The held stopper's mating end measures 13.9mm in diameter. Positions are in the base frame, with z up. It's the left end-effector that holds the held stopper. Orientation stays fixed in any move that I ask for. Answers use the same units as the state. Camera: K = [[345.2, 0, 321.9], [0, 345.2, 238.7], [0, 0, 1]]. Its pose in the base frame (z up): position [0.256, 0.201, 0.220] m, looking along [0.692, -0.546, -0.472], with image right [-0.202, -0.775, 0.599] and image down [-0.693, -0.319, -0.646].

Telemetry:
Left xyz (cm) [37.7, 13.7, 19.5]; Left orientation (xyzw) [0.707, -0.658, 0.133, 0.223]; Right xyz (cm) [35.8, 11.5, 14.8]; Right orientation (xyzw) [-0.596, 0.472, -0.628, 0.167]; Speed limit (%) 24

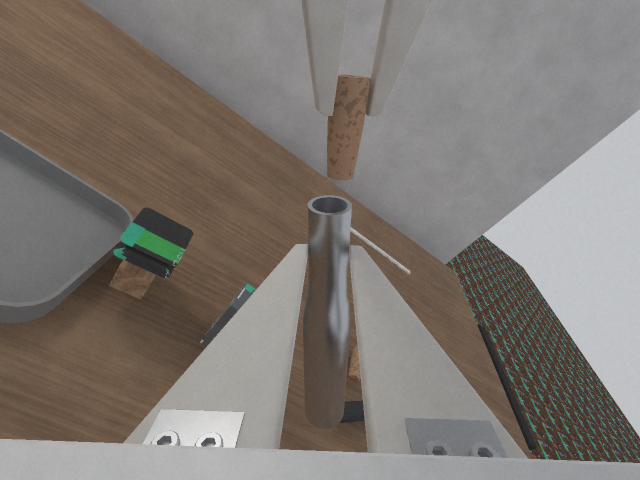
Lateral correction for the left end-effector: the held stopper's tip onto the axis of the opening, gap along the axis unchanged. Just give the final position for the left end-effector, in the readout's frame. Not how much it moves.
[37.1, 14.2, 19.3]
